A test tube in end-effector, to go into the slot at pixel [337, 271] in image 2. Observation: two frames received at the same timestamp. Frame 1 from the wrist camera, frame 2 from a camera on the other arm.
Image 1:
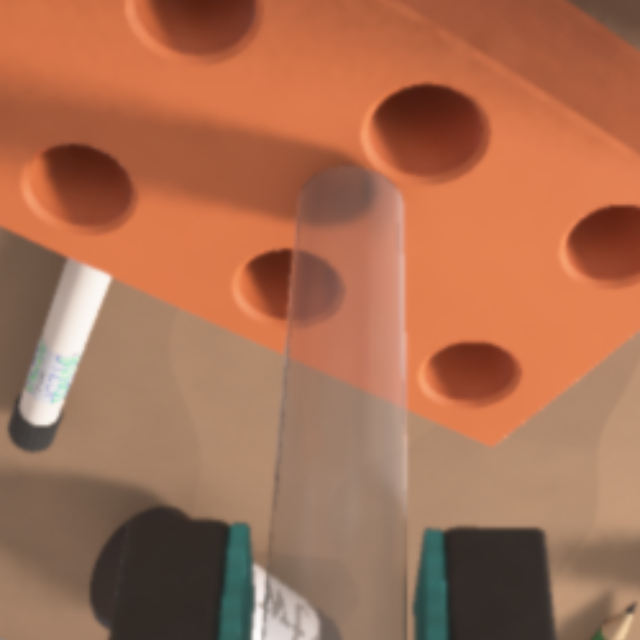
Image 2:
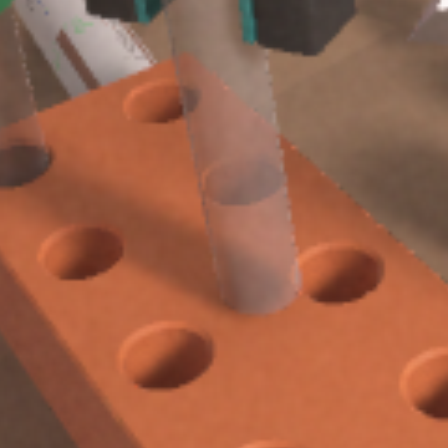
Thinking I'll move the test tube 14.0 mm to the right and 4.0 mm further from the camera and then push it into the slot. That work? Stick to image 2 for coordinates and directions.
Yes. It's already straight, so go ahead.
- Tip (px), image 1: [350, 202]
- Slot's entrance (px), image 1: [426, 135]
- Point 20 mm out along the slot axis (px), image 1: [432, 234]
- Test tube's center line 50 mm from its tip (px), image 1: [339, 512]
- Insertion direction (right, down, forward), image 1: [0.03, -0.72, 0.70]
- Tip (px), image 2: [261, 289]
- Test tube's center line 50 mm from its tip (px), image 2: [220, 57]
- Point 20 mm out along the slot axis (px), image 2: [327, 184]
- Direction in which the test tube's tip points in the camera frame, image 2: [0.04, 0.75, 0.66]
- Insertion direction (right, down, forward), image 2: [0.03, 0.77, 0.64]
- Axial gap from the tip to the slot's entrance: 1.6 mm
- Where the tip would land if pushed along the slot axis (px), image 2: [262, 296]
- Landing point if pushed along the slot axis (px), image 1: [350, 194]

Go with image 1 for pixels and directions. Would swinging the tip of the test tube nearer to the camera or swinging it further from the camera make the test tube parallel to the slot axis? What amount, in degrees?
Further, 1 degree
